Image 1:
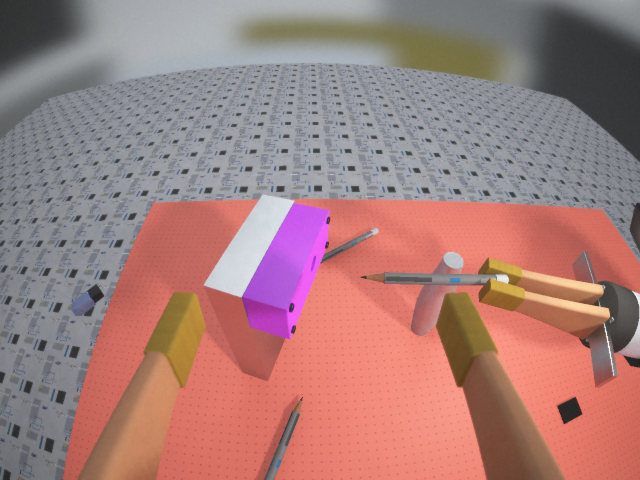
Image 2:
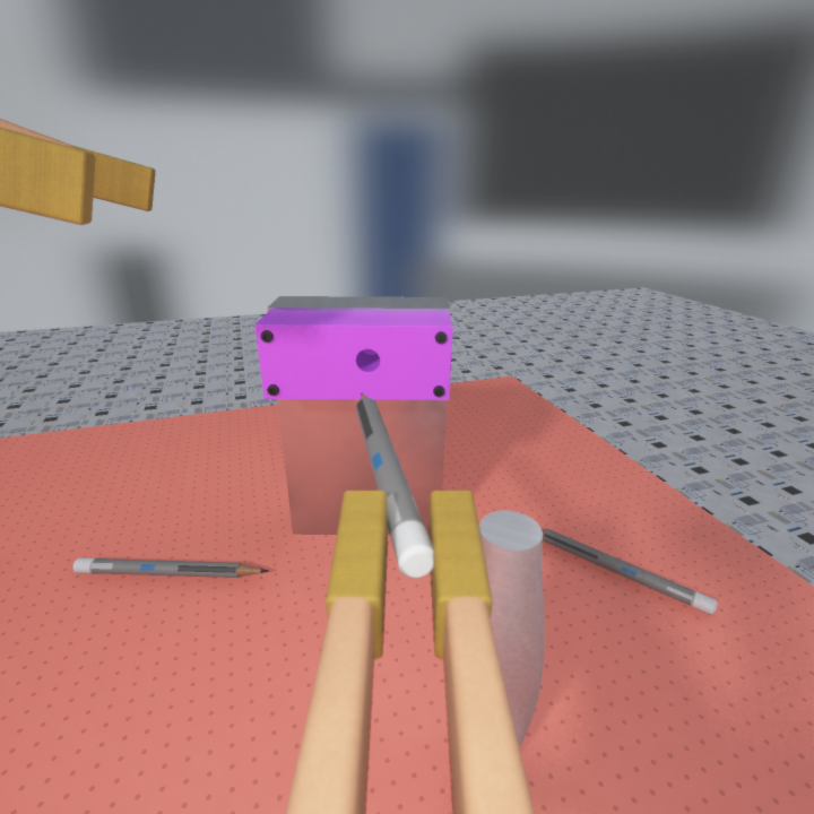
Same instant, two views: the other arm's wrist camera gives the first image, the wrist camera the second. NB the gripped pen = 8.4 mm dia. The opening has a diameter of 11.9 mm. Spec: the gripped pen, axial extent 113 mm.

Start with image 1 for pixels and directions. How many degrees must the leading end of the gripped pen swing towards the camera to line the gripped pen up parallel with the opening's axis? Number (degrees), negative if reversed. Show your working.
If it were straight, the gripped pen would be seen about 88° from end-on
It's seen about 91° from end-on
Its rear end leans 91 - 88 = 3° away from the camera, so its leading end points towards the camera
Answer: -3
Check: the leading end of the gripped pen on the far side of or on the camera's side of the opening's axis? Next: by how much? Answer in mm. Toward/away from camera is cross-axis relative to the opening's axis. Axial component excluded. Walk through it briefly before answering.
Image 1: leading end at [360, 277], opening at [313, 263]
Image 2: leading end at [361, 393], opening at [368, 360]
Let g be the gap along the axis, d the offset away from image 1's camera, and s the offset downward in image 1
s ≈ 1.5 mm
In image 1 it looks 35.1 mm out along the axis: 0.98 g + 0.19 d = 35.1
In image 2 it looks 0.4 mm across the axis (right is positive): 0.78 d - 0.62 s = 0.4
Solving: g = 35.5 mm, d = 1.7 mm
Answer: far side, 1.7 mm
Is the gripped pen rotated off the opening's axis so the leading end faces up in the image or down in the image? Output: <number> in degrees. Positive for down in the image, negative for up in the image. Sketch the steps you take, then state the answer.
Leading end at [360, 277]
50 mm back along its center line: [429, 279]
If it were straight, that would be at [428, 292]
The difference has a component of 13.5 px up in the image
At about 1.39 px/mm, that's 13.5 / 1.39 = 9.7 mm
Its rear end leans asin(9.7 / 50) = 11° that way, so its leading end points down in the image
Answer: +11
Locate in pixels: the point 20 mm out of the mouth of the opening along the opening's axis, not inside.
[340, 270]
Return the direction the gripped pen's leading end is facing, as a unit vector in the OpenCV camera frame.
[-0.99, -0.04, 0.11]
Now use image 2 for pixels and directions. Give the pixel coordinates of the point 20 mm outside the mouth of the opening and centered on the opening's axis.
[364, 375]
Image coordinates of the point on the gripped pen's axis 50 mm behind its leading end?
[377, 442]
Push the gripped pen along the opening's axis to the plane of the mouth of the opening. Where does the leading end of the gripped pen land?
[367, 364]
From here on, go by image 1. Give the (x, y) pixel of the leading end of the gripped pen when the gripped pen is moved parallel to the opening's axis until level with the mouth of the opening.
[313, 265]
